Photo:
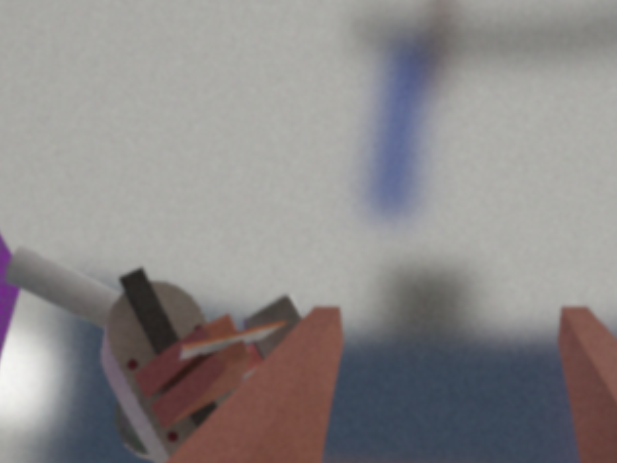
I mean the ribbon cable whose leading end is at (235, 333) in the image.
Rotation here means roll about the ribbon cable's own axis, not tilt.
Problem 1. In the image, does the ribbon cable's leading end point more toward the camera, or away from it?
toward

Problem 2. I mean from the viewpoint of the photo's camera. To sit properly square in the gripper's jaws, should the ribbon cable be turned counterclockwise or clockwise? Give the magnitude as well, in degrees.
14° counterclockwise

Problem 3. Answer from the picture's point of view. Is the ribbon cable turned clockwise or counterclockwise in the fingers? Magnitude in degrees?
14° clockwise

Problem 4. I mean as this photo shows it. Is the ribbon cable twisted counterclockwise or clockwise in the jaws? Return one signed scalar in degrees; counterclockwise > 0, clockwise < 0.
-14
